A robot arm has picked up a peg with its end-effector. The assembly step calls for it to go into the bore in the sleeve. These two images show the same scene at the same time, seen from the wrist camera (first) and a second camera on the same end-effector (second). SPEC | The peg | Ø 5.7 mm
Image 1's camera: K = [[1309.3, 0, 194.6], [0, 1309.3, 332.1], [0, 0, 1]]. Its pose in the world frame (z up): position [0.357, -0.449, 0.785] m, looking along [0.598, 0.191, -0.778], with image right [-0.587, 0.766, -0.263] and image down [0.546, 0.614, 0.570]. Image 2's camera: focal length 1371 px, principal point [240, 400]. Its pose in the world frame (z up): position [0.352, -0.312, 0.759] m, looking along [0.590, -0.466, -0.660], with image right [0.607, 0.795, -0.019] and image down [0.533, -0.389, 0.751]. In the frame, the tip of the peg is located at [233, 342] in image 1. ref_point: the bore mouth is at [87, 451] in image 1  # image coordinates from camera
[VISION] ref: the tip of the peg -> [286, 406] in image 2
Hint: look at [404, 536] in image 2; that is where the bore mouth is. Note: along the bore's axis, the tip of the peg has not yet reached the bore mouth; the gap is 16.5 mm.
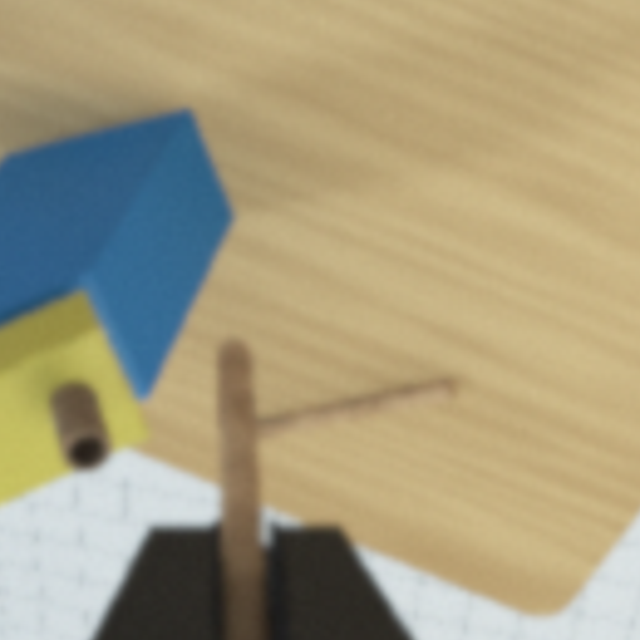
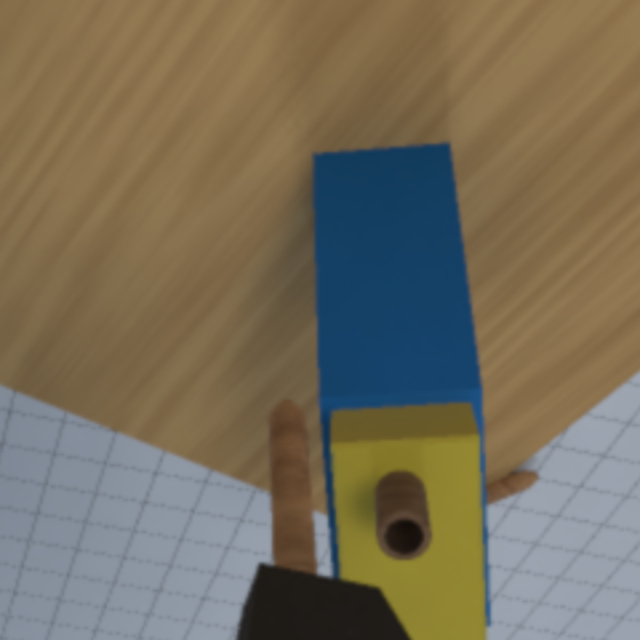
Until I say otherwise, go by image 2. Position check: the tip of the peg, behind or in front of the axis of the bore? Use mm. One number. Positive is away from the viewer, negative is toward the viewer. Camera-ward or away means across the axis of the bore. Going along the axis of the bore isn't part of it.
-29.2
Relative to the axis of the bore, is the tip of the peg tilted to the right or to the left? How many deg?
4 deg left
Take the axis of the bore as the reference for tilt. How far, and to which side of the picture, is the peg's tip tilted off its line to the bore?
4° to the left
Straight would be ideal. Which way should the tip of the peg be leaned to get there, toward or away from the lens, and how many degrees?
Away from the lens, 14°
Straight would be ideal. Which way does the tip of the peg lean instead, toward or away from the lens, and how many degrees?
Toward the lens, 14°
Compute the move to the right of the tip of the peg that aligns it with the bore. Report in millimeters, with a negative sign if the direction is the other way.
18.7
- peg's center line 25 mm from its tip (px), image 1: [237, 439]
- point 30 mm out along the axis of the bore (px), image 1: [115, 547]
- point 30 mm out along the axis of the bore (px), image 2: [412, 622]
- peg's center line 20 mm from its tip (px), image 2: [290, 485]
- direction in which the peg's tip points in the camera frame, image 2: [0.00, -0.55, 0.84]
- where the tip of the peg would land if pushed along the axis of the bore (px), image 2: [290, 372]
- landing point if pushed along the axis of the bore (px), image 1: [210, 301]
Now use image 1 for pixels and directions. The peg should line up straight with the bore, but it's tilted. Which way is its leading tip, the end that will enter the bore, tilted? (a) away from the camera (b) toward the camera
b
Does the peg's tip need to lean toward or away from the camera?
It needs to lean away from the camera.
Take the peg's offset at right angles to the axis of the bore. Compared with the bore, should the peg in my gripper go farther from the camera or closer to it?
It should go farther from the camera.
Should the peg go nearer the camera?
No
